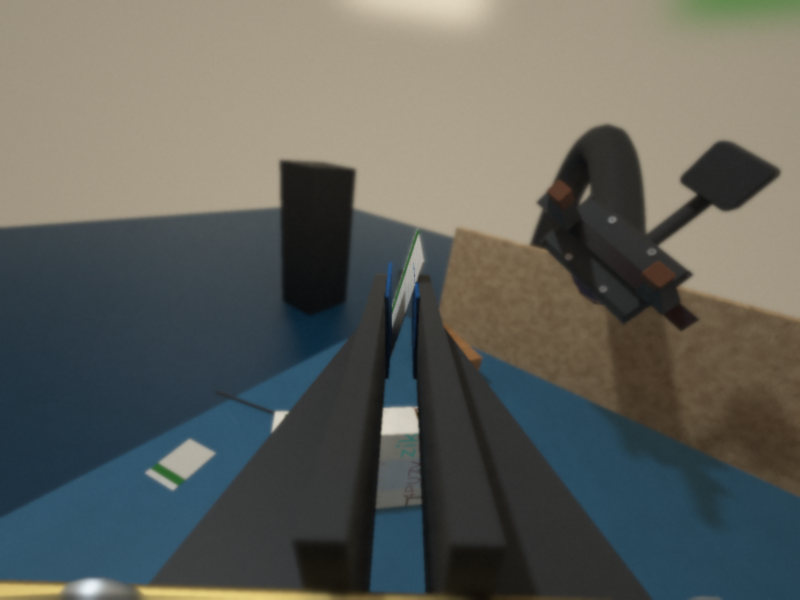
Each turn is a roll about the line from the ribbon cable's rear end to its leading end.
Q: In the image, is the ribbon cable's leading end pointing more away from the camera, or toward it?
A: away

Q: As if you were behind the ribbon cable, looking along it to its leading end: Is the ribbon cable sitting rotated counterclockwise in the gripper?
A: no

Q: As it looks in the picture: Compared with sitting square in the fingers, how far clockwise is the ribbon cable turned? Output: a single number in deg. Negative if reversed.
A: +16
